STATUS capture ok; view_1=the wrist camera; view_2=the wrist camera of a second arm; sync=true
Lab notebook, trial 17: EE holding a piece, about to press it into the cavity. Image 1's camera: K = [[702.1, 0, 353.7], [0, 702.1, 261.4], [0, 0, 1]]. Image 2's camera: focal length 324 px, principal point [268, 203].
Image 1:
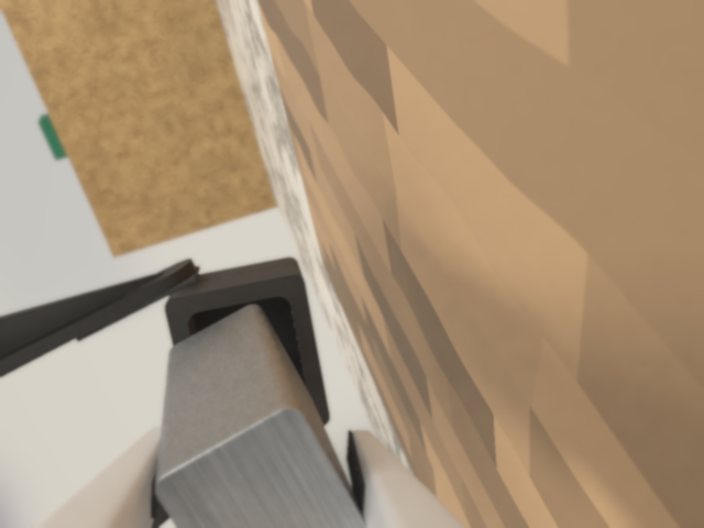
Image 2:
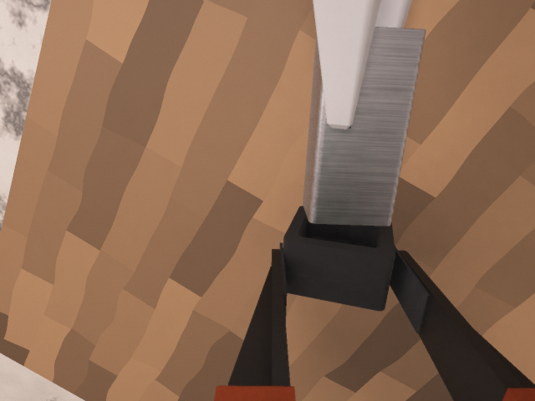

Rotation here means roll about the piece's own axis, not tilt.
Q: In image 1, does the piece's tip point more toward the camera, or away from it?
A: Away

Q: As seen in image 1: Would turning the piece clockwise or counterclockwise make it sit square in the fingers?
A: Clockwise
